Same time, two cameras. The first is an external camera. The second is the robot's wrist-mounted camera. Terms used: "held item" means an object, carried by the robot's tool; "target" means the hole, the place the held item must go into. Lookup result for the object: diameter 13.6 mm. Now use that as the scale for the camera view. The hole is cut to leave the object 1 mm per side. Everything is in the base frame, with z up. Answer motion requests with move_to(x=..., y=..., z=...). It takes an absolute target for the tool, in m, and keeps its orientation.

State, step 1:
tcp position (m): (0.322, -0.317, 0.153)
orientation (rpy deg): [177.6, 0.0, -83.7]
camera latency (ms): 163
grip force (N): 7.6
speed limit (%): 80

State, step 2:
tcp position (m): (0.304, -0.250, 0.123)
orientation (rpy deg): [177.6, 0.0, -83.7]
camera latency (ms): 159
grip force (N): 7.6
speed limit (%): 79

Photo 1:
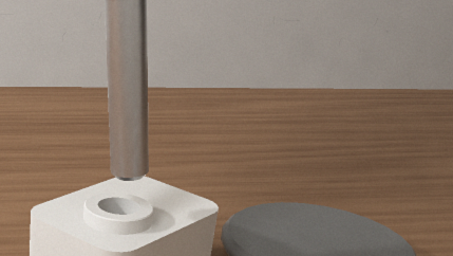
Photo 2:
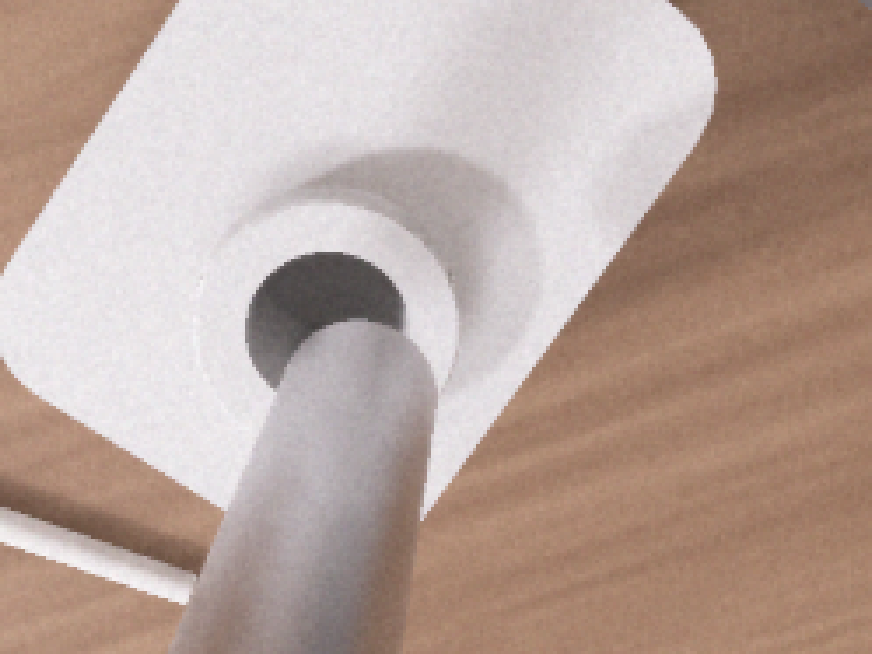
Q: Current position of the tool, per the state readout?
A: (0.304, -0.250, 0.123)

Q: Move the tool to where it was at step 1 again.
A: move_to(x=0.322, y=-0.317, z=0.153)

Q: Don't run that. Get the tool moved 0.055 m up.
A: move_to(x=0.304, y=-0.250, z=0.178)

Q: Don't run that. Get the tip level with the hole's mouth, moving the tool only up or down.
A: move_to(x=0.304, y=-0.250, z=0.111)
